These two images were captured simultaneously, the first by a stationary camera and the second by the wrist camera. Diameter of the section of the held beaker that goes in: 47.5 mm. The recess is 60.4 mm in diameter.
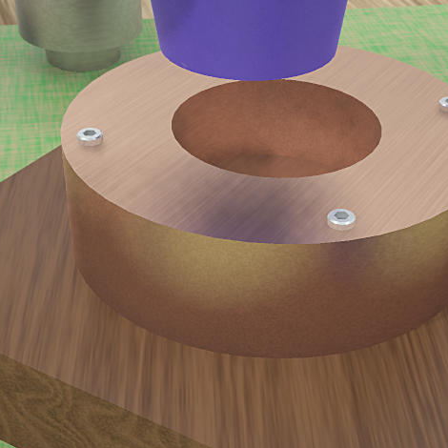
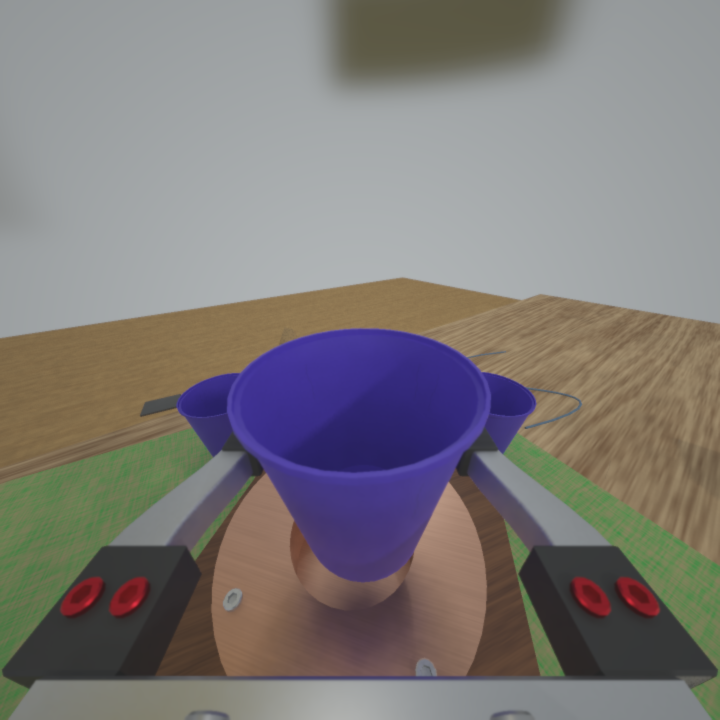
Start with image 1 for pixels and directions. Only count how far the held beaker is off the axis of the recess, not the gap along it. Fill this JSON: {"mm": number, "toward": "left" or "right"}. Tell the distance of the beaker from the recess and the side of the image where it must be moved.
{"mm": 8.5, "toward": "right"}
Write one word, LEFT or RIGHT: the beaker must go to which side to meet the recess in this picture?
RIGHT
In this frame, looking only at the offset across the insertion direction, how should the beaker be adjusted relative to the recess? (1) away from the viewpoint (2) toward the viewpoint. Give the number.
1
